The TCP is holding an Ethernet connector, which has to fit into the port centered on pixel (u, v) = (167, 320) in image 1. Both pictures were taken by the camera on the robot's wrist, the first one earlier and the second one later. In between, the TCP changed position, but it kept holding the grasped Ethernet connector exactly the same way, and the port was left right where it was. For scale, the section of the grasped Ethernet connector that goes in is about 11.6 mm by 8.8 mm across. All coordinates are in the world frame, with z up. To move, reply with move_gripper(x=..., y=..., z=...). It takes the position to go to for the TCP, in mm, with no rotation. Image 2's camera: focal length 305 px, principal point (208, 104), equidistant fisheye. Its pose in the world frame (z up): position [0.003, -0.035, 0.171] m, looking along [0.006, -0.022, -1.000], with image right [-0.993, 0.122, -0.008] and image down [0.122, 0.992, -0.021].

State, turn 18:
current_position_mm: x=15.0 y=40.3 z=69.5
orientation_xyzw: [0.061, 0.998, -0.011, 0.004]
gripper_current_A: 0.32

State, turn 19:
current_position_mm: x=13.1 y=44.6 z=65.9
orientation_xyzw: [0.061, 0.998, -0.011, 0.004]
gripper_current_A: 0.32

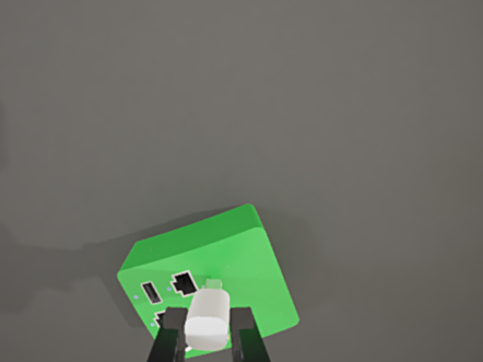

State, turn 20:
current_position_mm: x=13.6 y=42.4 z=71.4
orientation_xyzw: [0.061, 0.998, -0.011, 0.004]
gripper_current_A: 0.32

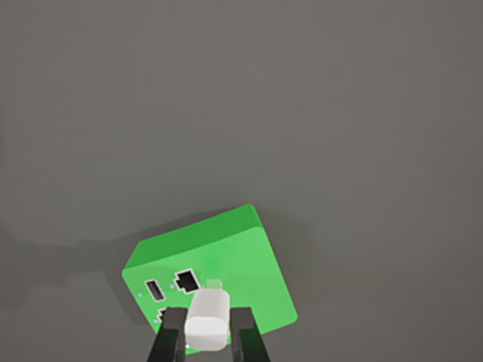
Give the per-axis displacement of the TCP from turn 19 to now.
x=0.5 y=-2.2 z=5.5
